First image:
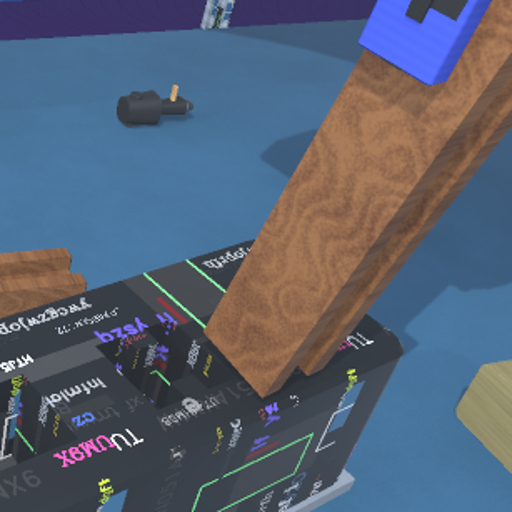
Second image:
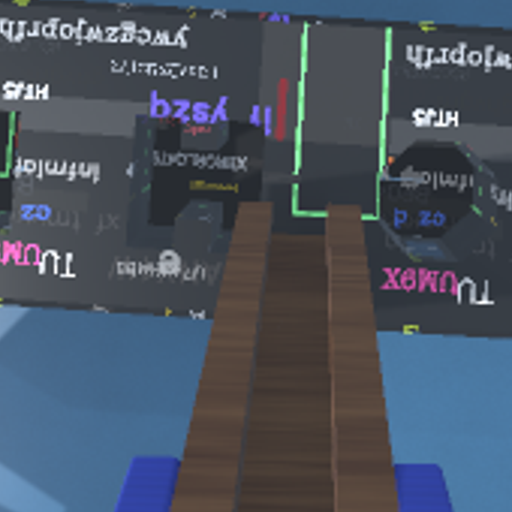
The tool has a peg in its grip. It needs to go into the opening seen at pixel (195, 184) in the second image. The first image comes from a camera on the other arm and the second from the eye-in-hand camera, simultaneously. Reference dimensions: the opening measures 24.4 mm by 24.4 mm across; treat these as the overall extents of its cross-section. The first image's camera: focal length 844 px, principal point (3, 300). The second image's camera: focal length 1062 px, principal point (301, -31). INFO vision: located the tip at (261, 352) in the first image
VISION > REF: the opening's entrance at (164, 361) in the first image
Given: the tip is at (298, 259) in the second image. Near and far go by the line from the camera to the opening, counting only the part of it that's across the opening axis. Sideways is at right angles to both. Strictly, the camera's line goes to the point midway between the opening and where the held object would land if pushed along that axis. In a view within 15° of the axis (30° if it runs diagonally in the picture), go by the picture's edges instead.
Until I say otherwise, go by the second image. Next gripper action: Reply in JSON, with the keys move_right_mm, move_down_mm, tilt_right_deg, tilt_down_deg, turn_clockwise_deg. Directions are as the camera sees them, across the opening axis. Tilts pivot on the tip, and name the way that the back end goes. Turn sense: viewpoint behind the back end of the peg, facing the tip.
{"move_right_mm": -19.1, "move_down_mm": -12.7, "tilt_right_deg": 1, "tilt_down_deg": -11, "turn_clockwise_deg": 2}

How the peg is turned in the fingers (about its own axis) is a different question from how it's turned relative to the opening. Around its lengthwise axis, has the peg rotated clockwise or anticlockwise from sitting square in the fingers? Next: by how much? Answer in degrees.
0°
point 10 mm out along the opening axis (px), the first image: (173, 330)
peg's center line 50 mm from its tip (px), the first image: (364, 198)
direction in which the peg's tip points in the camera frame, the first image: [-0.19, 0.66, 0.73]
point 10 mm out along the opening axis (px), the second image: (190, 190)
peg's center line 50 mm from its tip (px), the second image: (292, 397)
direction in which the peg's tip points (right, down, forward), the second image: [0.01, -0.10, 1.00]
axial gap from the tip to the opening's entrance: 4.7 mm
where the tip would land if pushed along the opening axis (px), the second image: (298, 254)
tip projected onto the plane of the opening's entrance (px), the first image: (256, 366)

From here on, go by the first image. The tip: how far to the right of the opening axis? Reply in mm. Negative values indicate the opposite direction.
21.0

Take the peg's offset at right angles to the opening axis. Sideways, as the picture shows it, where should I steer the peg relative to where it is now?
Further left
